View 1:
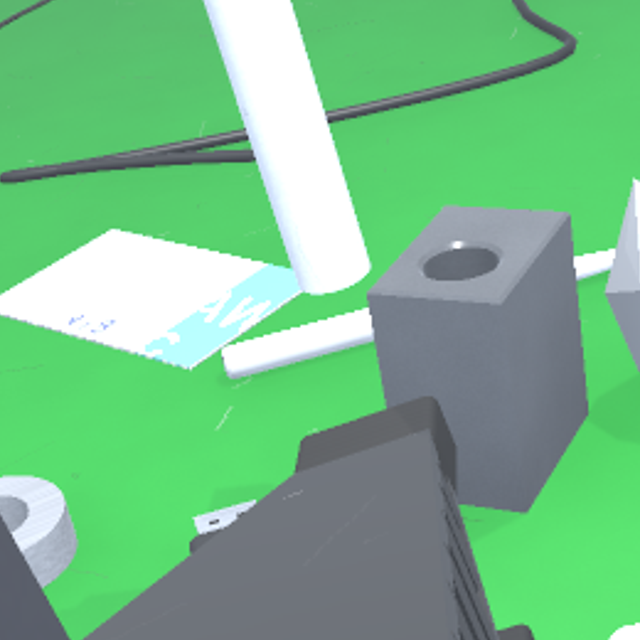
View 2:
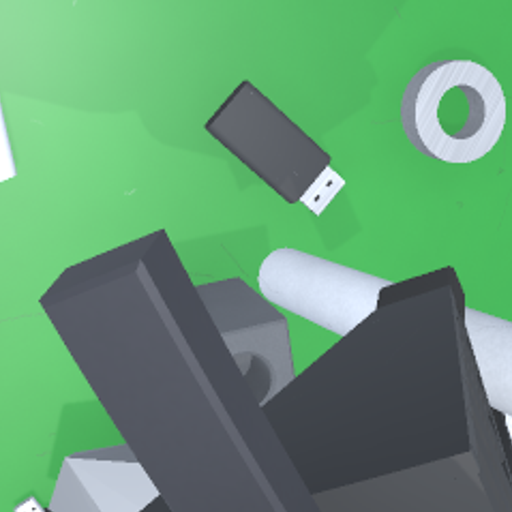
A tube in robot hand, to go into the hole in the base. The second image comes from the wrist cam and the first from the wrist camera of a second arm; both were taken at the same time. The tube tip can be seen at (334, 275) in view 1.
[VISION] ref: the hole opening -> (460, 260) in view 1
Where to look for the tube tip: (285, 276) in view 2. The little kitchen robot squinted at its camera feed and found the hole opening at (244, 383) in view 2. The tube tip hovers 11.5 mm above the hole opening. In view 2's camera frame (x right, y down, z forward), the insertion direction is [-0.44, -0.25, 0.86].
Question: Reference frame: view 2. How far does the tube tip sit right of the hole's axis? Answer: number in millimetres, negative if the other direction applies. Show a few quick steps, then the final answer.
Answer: Tip at (285, 276), hole at (244, 383)
Gap along the axis ≈ 11.5 mm
Pushed straight in, it lands at (271, 266)
Its miss has a component of 33.5 px right
Scale that way ≈ 3.63 px/mm
Offset = 33.5 / 3.63 = 9.2 mm
So: 9.2
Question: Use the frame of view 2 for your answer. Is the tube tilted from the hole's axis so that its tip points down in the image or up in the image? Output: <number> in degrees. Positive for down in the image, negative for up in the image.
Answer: 3
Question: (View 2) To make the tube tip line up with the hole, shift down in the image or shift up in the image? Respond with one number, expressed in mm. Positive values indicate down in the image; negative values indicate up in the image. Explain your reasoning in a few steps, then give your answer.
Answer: Tip at (285, 276), hole at (244, 383)
Gap along the axis ≈ 11.5 mm
Pushed straight in, it lands at (271, 266)
Its miss has a component of 112.6 px up in the image
Scale that way ≈ 3.6 px/mm
Offset = 112.6 / 3.6 = 31.3 mm
So: 31.3
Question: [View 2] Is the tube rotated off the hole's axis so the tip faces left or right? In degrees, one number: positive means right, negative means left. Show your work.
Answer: Tip at (285, 276)
50 mm back along its center line: (385, 317)
If it were straight, that would be at (361, 331)
The difference has a component of 24.9 px right
At about 4.59 px/mm, that's 24.9 / 4.59 = 5.4 mm
Its rear end leans asin(5.4 / 50) = 6° that way, so its tip points left
So: -6
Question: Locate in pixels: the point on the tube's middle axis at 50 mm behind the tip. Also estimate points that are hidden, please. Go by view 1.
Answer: (254, 24)
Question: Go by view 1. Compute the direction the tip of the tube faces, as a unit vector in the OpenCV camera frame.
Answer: [0.27, 0.81, 0.52]
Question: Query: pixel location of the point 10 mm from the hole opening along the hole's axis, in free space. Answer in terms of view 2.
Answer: (254, 396)
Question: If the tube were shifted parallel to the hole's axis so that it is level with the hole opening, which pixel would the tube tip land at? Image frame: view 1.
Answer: (343, 327)
